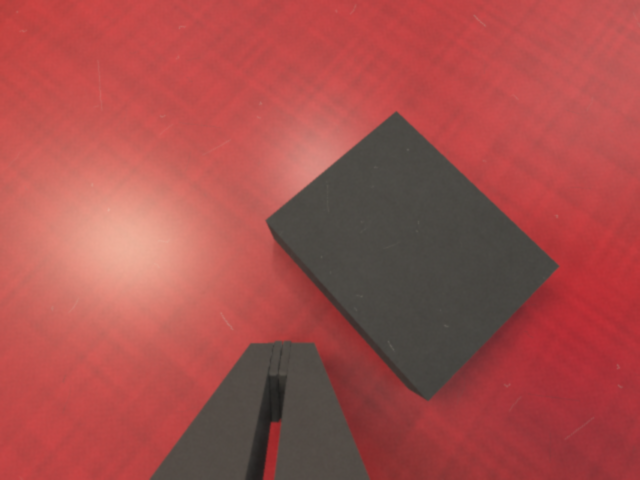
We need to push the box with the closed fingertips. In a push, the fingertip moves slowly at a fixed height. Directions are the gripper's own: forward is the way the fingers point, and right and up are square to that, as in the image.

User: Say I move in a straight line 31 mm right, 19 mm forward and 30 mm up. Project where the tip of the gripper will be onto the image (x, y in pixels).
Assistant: [383, 247]

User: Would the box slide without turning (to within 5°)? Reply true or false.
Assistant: false

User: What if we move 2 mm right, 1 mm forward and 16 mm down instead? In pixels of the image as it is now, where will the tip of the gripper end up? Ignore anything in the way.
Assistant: [290, 403]

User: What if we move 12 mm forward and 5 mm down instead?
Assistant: [288, 352]
